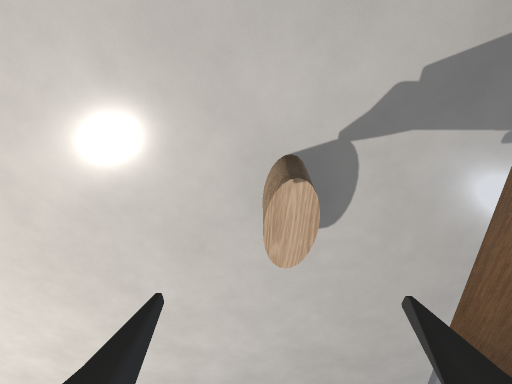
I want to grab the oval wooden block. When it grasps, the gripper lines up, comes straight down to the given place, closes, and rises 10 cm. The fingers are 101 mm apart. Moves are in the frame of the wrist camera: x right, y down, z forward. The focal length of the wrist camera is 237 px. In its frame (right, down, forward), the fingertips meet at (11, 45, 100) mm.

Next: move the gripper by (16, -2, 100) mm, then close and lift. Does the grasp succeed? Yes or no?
Yes

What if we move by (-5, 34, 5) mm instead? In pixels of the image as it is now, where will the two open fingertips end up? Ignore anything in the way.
(154, 369) and (384, 373)

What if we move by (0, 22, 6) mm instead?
(168, 340) and (394, 344)

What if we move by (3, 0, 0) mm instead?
(170, 297) and (410, 300)

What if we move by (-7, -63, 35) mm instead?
(175, 159) and (352, 160)

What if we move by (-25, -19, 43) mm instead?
(150, 233) and (317, 235)

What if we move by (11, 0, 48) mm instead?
(210, 262) and (372, 264)
